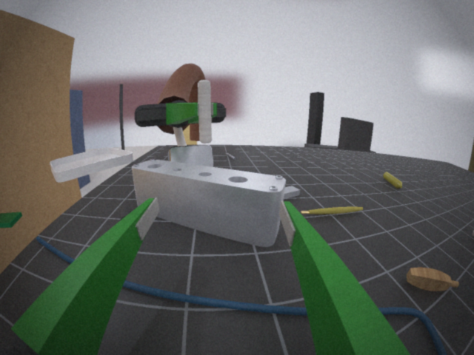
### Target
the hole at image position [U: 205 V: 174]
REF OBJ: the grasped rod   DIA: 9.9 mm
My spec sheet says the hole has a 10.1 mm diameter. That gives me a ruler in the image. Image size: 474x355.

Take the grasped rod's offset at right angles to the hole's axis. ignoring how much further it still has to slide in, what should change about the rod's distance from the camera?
make it closer
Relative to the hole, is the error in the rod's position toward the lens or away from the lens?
Away from the lens
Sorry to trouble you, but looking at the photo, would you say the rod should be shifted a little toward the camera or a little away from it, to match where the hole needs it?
toward
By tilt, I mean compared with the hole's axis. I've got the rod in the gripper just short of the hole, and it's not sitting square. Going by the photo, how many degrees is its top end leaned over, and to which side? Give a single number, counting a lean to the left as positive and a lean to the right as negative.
3°
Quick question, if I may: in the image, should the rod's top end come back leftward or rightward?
It should come back 3° rightward.
